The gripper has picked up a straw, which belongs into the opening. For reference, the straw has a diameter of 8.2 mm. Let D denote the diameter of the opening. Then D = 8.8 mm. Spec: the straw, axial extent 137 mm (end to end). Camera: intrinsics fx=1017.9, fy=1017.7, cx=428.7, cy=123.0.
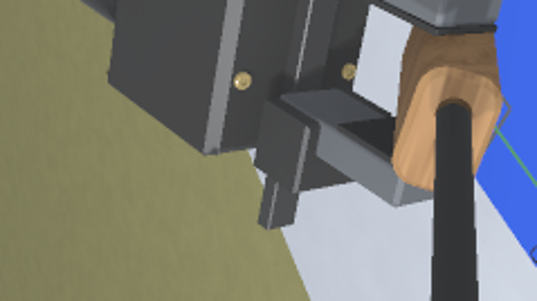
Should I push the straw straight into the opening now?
Yes. It's lined up and straight, so guide it straight in.
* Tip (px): [453, 119]
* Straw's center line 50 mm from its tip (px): [454, 236]
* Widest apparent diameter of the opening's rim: 38 px
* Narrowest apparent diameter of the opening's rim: 34 px
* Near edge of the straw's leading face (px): [453, 103]
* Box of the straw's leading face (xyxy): [435, 103, 471, 135]
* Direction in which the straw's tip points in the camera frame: [0.02, -0.44, 0.90]
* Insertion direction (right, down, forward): [0.01, -0.44, 0.90]
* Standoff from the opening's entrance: 3 mm
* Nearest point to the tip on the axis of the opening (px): [454, 119]
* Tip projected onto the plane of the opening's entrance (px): [453, 114]
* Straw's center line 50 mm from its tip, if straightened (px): [455, 236]
